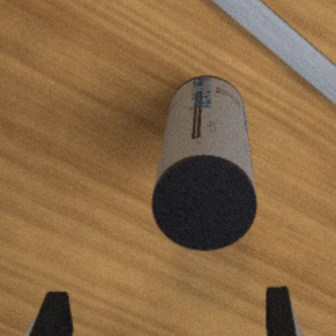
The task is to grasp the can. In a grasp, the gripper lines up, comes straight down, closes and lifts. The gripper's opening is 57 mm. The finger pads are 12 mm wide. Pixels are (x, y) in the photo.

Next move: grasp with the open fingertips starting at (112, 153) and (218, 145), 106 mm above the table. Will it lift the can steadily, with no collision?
No.
